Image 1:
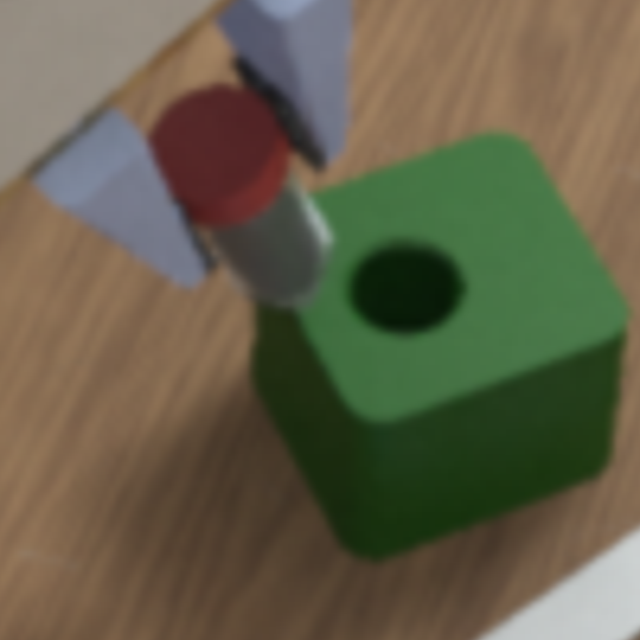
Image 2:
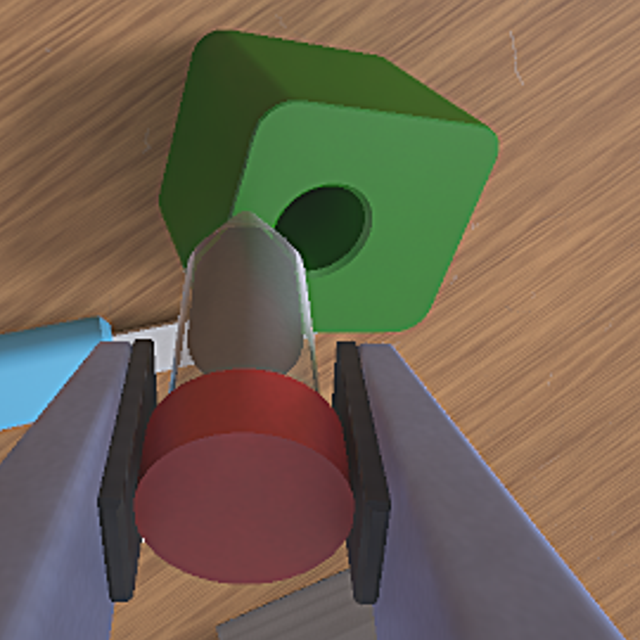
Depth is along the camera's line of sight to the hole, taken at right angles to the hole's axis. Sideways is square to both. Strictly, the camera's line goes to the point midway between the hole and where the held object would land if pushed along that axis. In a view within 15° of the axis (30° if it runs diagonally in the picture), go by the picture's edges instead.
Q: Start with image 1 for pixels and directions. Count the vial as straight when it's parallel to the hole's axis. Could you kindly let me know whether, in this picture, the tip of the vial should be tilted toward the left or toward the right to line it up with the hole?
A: The tip should be tilted toward the left.
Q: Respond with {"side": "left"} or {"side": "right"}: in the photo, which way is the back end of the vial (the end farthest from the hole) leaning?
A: {"side": "left"}
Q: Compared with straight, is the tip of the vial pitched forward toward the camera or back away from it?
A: The tip is pitched back away from the camera.
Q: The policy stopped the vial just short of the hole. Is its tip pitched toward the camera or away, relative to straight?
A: Its tip is pitched away from the camera.
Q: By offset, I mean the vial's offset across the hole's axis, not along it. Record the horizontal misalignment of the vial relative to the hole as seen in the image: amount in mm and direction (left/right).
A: 14 mm left
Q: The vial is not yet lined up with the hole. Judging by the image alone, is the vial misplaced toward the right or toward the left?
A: Toward the left
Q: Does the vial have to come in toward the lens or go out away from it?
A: out
